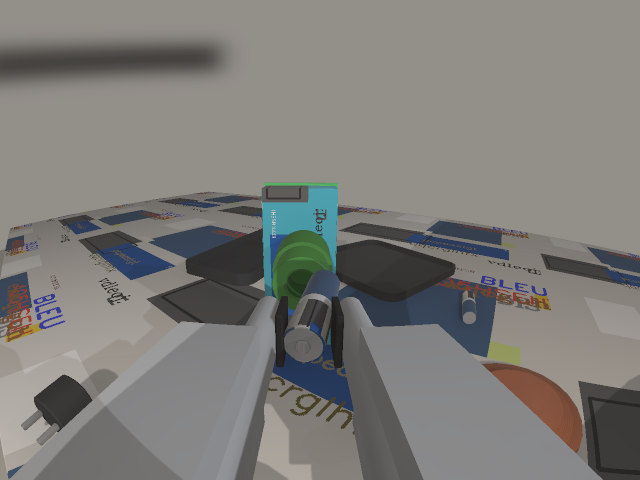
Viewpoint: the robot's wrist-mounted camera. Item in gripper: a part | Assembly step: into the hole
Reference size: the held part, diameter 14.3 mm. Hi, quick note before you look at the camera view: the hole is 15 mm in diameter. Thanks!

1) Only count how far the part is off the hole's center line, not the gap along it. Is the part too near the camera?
Yes
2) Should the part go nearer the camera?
No
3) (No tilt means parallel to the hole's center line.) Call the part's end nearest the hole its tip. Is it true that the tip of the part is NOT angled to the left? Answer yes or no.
yes
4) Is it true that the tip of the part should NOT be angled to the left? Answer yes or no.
no
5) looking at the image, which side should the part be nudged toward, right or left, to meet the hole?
left
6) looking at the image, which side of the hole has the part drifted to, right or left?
right
